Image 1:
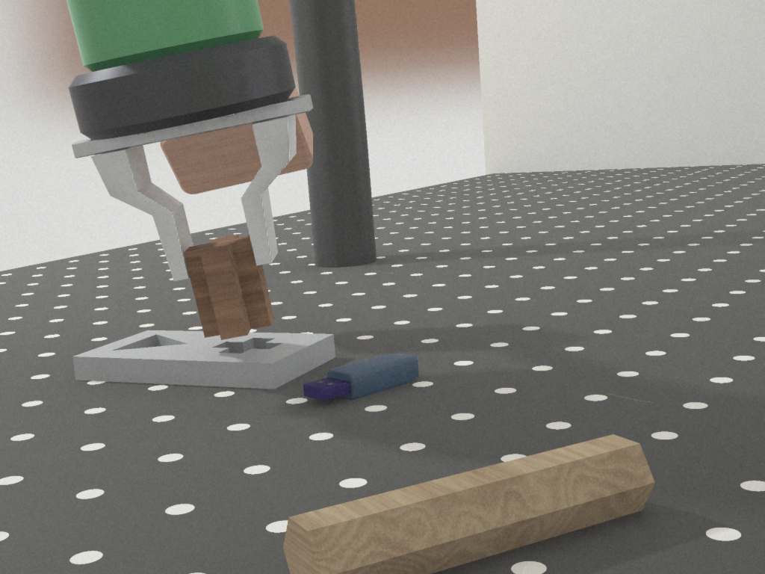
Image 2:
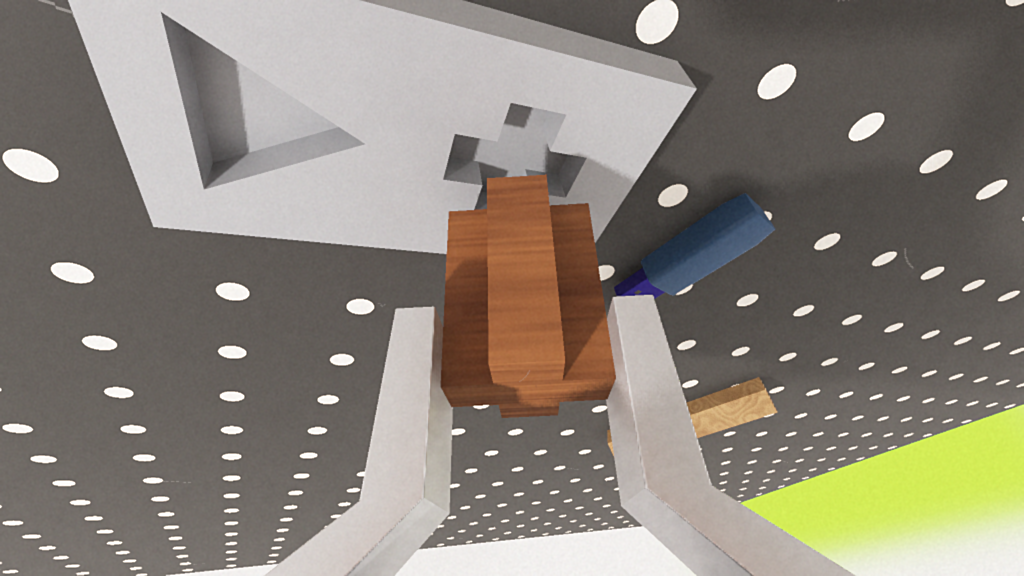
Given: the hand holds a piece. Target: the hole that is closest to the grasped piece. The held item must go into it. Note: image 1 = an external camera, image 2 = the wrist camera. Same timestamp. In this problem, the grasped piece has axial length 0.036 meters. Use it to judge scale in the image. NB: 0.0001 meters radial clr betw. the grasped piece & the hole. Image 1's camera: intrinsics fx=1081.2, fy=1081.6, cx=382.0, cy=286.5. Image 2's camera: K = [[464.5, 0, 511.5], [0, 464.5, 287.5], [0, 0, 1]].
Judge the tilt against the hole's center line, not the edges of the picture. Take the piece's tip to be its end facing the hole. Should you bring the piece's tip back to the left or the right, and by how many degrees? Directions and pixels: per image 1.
The left, 8°
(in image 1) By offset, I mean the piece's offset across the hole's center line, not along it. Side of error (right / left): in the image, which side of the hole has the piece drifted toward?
Left
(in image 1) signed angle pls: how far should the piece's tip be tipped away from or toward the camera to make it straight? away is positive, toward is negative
-3°
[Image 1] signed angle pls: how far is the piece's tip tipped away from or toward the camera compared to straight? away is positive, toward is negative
+3°
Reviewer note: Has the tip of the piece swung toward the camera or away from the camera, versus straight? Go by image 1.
The tip has swung 3° away from the camera.
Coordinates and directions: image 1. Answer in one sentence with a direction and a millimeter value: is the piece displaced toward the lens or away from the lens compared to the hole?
It is displaced 6.8 mm toward the lens.
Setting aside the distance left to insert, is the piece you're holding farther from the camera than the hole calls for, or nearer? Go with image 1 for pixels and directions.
Nearer
